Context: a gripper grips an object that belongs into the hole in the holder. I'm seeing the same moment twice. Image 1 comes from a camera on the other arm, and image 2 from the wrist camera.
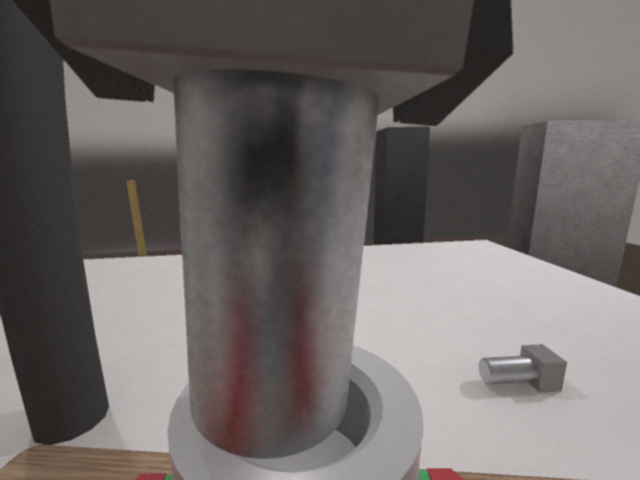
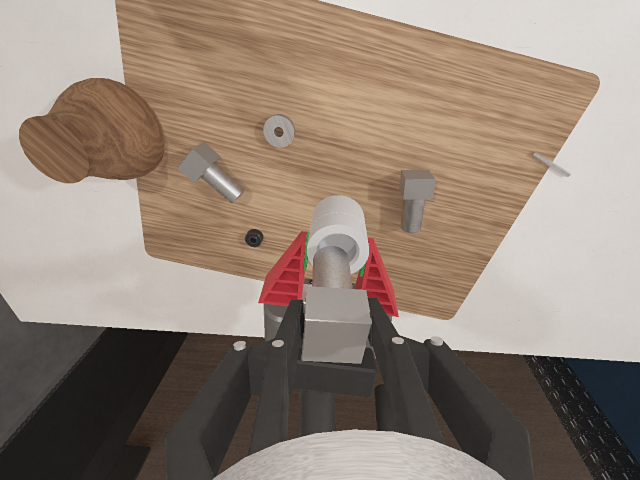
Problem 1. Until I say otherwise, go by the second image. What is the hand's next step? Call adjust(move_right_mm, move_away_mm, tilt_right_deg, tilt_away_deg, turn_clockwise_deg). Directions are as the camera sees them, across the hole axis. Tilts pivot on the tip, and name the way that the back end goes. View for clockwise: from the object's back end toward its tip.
adjust(4.9, -4.1, -3, -2, 0)
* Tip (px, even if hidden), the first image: (270, 401)
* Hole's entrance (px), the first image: (298, 397)
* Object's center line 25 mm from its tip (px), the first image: (275, 260)
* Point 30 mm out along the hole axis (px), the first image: (297, 237)
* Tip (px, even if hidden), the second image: (330, 258)
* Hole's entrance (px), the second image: (337, 252)
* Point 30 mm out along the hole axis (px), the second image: (337, 278)
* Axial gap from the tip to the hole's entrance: 2.8 mm
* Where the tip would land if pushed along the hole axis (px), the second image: (330, 256)
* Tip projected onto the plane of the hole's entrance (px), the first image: (271, 415)
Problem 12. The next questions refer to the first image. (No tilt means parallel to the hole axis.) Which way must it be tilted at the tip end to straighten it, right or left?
right
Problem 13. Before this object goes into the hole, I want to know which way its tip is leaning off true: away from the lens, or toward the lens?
Away from the lens
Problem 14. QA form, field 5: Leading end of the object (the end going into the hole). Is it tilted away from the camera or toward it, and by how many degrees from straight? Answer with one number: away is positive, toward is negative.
2°
